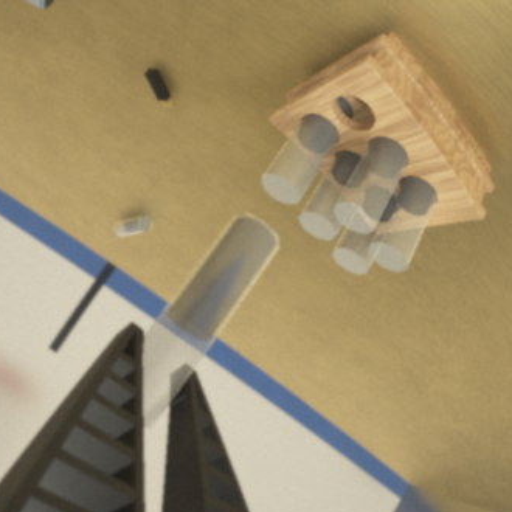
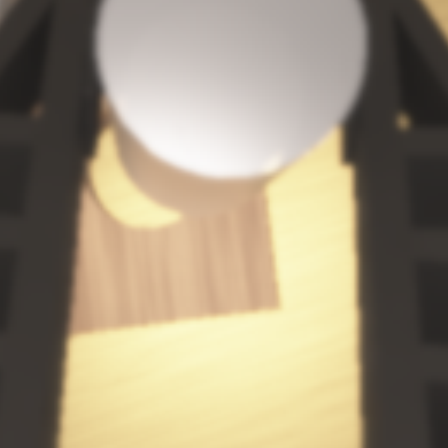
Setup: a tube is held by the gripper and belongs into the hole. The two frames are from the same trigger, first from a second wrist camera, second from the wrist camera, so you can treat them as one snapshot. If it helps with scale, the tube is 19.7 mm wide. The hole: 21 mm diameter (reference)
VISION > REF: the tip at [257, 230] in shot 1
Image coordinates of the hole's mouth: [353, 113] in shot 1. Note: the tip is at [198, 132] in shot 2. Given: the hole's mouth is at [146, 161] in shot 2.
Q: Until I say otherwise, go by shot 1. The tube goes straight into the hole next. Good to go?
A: No. Tilt the tube's rear end 2° to the right, pivoting on its tip. Shift the tube 7 mm to the right and 6 mm away from the viewer. Then guide it straight in.
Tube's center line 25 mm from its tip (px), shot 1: [219, 282]
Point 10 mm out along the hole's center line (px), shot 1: [345, 126]
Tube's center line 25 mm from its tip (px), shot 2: [206, 112]
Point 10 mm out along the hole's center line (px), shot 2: [144, 157]
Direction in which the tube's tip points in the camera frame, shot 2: [-0.04, 0.11, 0.99]
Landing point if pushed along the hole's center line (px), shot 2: [203, 168]
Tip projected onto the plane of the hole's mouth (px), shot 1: [344, 97]
